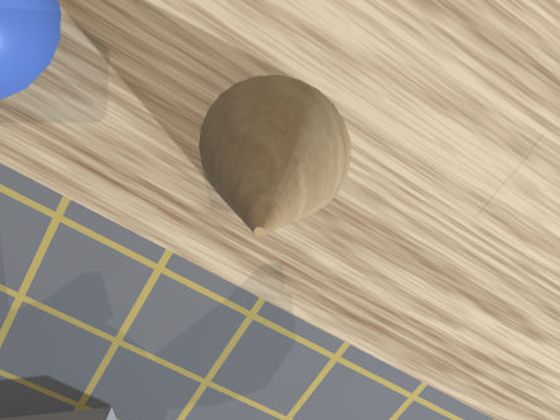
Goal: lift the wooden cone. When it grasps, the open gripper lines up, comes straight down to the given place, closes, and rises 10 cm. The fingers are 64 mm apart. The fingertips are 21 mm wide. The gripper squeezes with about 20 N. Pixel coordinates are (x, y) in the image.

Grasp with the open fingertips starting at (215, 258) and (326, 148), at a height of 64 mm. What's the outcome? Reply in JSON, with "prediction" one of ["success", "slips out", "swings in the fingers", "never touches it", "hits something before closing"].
{"prediction": "success"}
